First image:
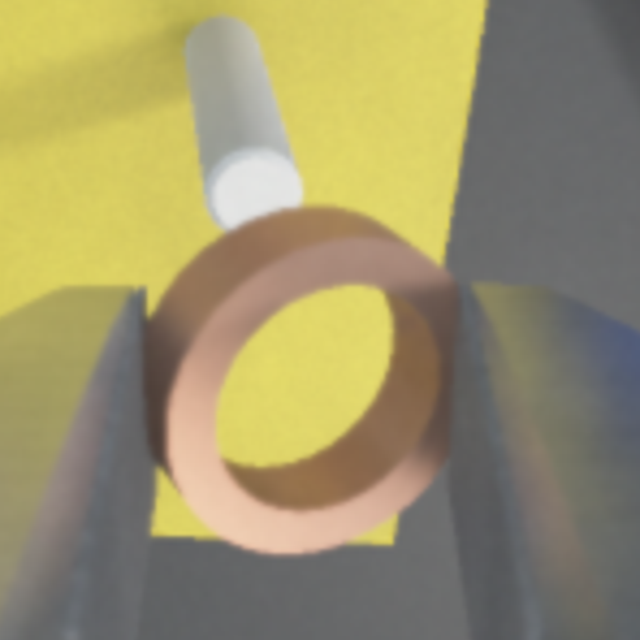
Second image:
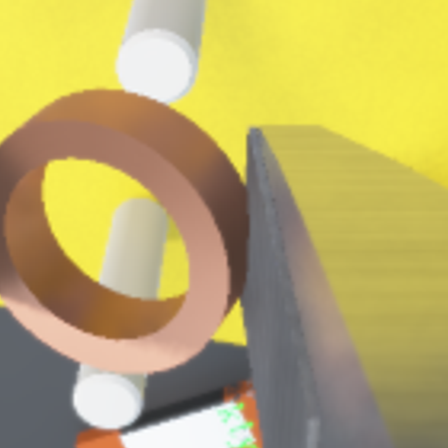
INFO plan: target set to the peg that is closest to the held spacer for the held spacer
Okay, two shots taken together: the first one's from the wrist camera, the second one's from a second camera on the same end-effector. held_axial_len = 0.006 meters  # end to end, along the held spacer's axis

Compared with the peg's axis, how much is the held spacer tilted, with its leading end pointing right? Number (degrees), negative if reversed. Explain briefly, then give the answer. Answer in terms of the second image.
Leading end at (129, 214)
10 mm back along its center line: (71, 276)
If it were straight, that would be at (115, 281)
The difference has a component of 44.5 px left
At about 13.55 px/mm, that's 44.5 / 13.55 = 3.3 mm
Its rear end leans asin(3.3 / 10) = 19° that way, so its leading end points right
=> 19

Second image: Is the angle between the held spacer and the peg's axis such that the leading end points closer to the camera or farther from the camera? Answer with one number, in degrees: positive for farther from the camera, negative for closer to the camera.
-4
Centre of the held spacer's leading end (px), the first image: (287, 360)
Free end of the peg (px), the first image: (254, 196)
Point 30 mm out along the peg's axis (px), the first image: (291, 366)
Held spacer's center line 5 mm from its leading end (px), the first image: (321, 393)
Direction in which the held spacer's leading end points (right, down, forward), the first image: [-0.42, -0.44, 0.79]
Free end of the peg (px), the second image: (156, 70)
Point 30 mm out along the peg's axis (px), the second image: (126, 218)
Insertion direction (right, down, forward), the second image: [0.12, -0.50, 0.86]
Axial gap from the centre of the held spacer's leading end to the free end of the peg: 29.2 mm
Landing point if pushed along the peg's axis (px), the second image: (158, 70)
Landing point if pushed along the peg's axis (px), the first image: (252, 196)
